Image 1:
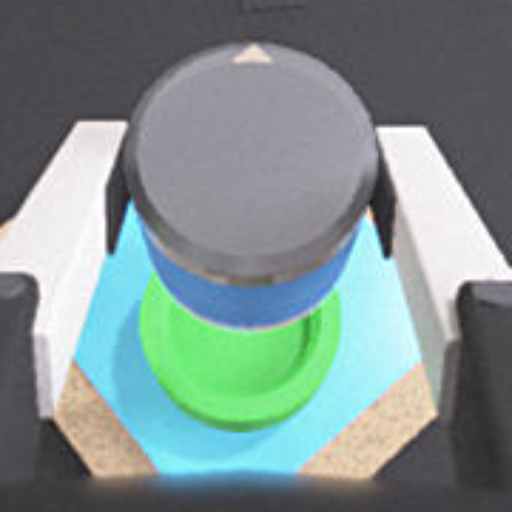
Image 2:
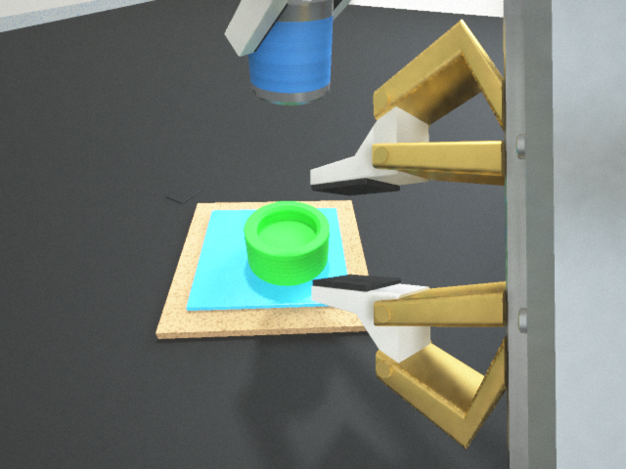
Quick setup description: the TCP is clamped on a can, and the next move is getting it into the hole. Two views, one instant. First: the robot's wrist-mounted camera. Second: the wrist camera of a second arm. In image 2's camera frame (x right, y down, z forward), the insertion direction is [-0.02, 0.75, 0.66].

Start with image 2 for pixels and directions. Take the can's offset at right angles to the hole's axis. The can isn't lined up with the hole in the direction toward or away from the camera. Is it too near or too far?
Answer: Too near
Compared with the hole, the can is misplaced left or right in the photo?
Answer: Right
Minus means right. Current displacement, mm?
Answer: -4.3 mm
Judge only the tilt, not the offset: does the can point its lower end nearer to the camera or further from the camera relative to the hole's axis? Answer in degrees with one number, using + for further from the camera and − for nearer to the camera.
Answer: 0
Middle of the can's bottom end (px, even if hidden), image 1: (249, 234)
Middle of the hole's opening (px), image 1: (241, 315)
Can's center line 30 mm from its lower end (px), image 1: (250, 168)
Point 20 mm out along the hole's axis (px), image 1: (241, 295)
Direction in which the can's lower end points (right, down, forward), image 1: [-0.02, 0.40, 0.92]
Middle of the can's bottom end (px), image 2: (290, 92)
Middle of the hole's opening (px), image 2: (287, 225)
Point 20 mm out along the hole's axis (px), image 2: (285, 198)
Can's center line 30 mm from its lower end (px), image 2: (288, 13)
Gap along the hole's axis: 78.6 mm
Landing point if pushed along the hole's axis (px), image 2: (294, 227)
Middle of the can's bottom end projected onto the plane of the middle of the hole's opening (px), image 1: (247, 332)
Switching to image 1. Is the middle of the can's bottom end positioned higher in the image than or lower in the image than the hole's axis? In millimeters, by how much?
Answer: Lower, 4.3 mm
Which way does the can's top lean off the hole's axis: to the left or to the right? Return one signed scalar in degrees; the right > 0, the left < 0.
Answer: 0
